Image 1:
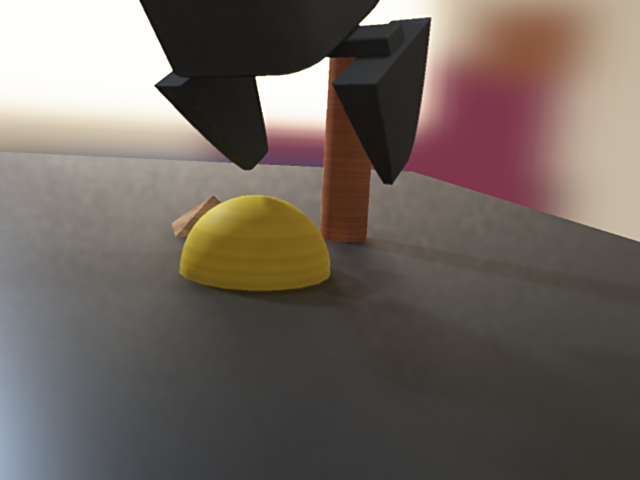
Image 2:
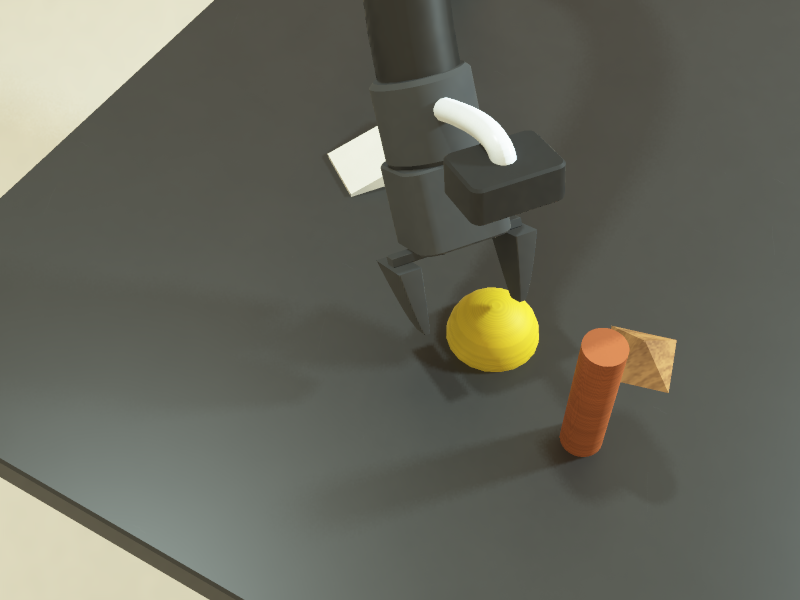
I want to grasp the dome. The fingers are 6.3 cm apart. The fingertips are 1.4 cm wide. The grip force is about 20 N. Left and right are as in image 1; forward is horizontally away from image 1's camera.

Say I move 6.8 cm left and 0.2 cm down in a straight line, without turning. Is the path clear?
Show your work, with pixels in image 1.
Path of the gripper's tip: (321, 166) to (148, 163)
Height above the table: 4.5 cm to 4.3 cm
Nothing is in the way.
Answer: Yes
